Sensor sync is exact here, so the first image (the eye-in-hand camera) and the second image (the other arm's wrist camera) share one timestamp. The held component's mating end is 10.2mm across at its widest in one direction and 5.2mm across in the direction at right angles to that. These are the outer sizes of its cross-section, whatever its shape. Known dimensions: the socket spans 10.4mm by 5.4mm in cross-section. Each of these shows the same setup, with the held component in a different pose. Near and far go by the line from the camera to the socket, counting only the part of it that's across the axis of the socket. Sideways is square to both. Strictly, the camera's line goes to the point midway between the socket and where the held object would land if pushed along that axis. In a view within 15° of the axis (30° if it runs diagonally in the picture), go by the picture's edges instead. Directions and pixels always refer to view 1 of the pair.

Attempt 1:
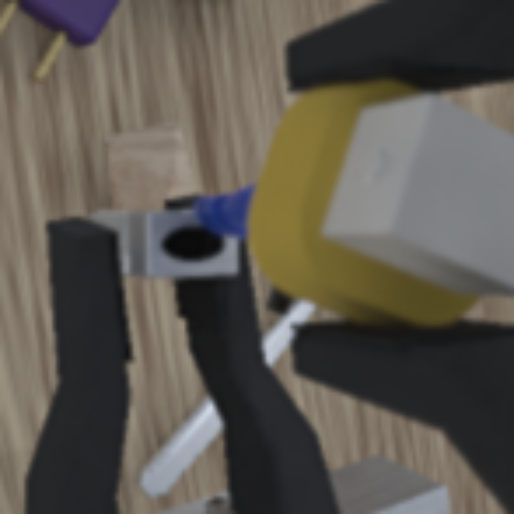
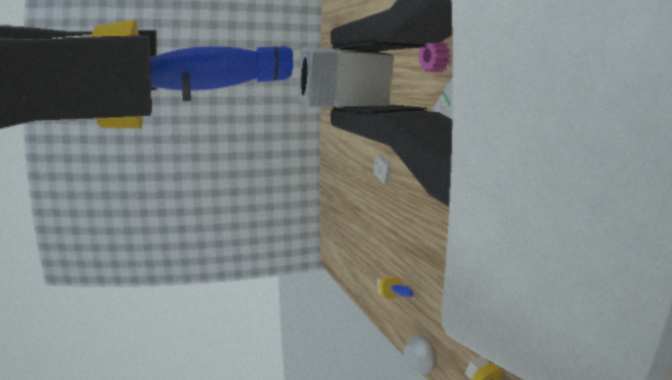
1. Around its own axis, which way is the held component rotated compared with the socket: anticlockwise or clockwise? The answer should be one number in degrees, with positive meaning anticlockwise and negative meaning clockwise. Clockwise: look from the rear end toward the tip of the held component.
-22

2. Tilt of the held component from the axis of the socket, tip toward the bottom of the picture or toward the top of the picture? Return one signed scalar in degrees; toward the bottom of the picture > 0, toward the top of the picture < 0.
1
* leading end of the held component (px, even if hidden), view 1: (221, 217)
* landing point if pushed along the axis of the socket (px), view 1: (212, 218)

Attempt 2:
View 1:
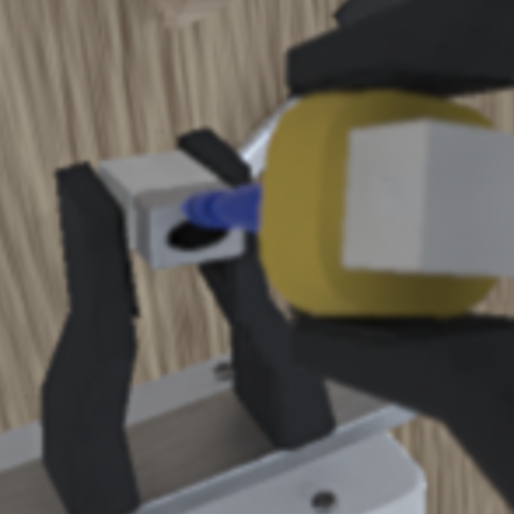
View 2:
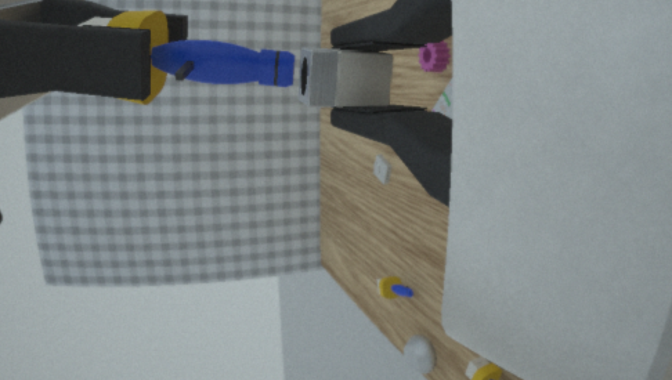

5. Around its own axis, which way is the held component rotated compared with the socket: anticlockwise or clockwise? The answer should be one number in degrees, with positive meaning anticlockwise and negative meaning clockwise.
-13

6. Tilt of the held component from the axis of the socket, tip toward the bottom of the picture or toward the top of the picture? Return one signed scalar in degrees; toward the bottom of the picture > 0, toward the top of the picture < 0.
15
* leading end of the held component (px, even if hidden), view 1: (209, 209)
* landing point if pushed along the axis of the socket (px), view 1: (205, 205)

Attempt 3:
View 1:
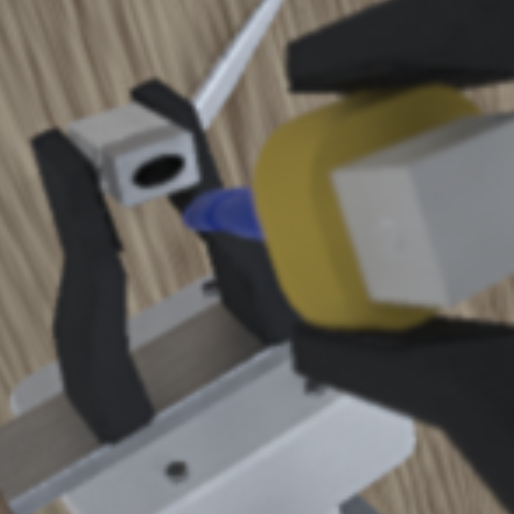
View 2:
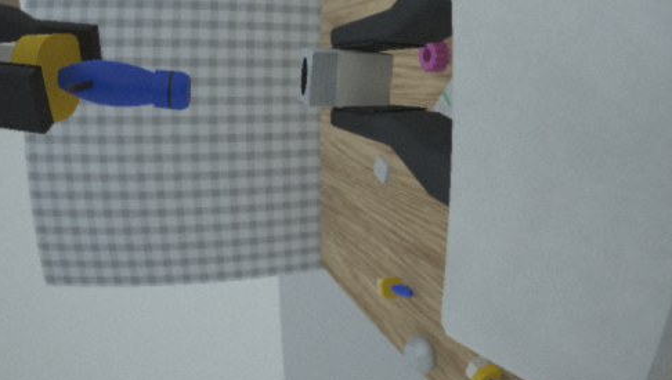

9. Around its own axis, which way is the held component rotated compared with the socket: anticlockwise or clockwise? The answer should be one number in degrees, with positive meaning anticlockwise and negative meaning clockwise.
1

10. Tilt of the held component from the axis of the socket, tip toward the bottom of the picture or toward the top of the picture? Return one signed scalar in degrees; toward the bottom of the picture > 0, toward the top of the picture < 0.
13
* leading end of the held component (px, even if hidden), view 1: (209, 209)
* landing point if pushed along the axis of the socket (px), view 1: (125, 154)
